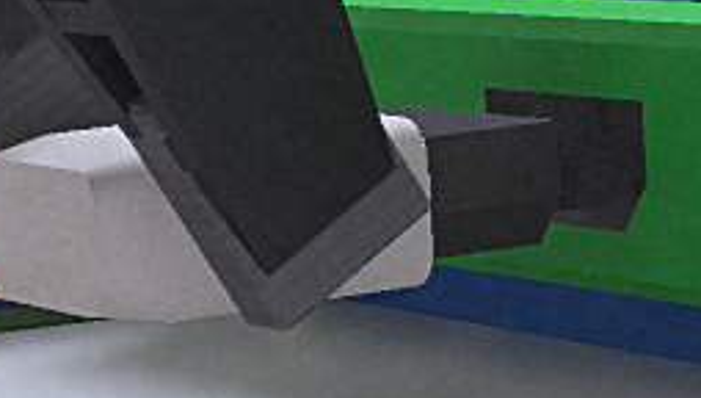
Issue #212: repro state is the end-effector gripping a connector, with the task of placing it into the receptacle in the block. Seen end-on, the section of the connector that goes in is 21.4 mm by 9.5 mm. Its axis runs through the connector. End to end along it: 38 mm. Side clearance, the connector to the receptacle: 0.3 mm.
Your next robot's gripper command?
It's lined up and straight, so guide it straight in.
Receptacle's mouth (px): [564, 159]
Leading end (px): [485, 174]
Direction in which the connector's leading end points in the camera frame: [0.91, -0.12, 0.40]
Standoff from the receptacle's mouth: 0.0072 m
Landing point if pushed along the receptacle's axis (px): [564, 163]
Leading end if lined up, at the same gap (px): [485, 170]
